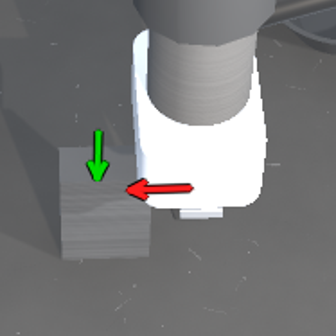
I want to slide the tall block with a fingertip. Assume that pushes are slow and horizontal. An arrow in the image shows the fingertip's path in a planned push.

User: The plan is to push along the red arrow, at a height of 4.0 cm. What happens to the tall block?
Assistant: It slides along with almost no turn.
